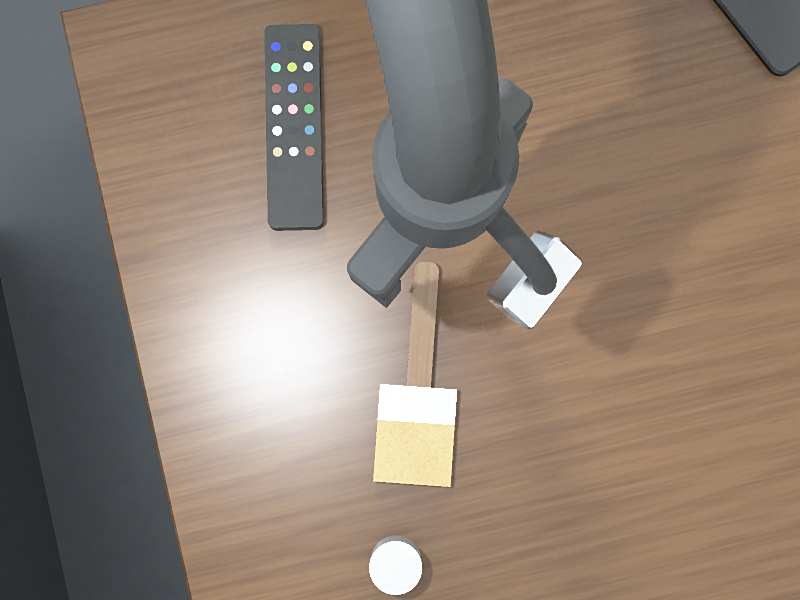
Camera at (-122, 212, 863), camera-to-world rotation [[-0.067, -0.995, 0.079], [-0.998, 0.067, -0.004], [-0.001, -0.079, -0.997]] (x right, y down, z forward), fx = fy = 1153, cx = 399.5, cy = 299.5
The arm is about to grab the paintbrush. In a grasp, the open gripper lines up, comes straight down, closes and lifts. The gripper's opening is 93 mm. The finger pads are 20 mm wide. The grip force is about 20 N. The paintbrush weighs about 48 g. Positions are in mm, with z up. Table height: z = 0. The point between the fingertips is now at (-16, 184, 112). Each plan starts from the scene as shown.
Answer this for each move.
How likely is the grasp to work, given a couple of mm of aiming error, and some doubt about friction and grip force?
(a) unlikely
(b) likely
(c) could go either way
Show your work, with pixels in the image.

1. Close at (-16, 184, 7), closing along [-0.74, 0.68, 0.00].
Open fingertips: (389, 295) and (467, 199)
Their height above the table: 7 mm
Way in: clear.
The fingers overlap it by 5 mm from their tips.
They only catch its edge, so the first finger pushes it aside.
Answer: a

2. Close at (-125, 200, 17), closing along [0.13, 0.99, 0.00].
Open fingertips: (355, 389) and (482, 398)
Their height above the table: 17 mm
Way in: clear.
Between the pads: nothing. They close 4 mm short of it.
Answer: a
